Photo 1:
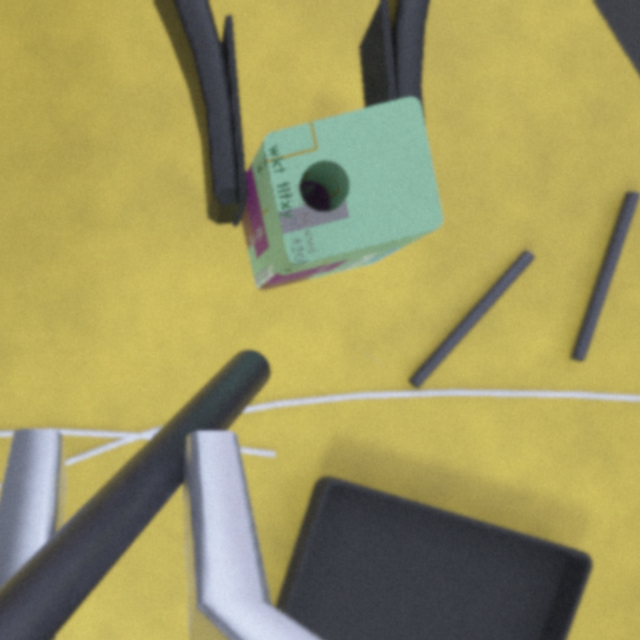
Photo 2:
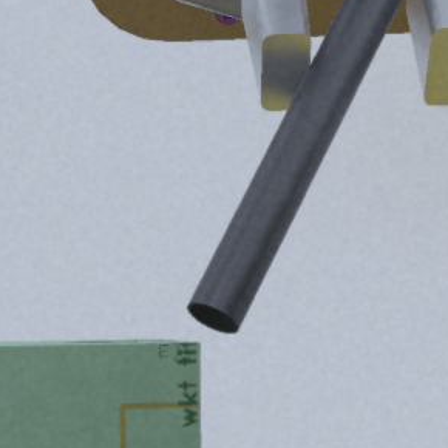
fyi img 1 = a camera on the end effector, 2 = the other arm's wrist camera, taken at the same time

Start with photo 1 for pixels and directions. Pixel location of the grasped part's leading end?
(249, 370)
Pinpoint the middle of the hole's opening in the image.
(324, 186)
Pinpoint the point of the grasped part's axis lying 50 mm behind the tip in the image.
(117, 514)
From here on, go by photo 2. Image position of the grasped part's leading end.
(212, 318)
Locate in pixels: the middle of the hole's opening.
(102, 341)
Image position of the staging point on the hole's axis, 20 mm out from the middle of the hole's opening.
(100, 149)
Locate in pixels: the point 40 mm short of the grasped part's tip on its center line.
(339, 66)
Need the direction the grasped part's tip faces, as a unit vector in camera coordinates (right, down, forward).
[-0.45, 0.85, -0.26]
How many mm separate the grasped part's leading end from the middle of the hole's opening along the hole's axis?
2 mm
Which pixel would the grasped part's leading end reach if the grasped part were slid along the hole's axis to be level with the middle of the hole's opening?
(212, 335)
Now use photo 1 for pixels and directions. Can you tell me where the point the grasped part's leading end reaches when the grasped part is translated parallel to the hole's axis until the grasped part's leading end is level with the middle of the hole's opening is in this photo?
(247, 370)
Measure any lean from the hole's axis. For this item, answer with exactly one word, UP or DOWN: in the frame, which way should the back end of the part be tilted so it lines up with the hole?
UP
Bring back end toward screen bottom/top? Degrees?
Toward screen top, 21.2°
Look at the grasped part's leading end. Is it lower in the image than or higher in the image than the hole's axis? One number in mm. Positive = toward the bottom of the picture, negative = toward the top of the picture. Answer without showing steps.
30
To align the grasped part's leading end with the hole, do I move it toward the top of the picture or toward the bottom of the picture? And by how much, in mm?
Up, 30 mm
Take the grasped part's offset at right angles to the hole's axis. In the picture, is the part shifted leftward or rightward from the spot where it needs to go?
It's shifted leftward.
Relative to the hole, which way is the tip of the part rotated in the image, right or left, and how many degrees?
Right, 25.5 degrees
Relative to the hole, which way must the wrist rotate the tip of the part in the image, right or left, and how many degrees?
Left, 25.5 degrees
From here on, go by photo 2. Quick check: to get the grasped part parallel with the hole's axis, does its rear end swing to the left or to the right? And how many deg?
Left, 25.9°
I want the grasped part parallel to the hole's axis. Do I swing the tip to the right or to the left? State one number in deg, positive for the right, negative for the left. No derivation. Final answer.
25.9
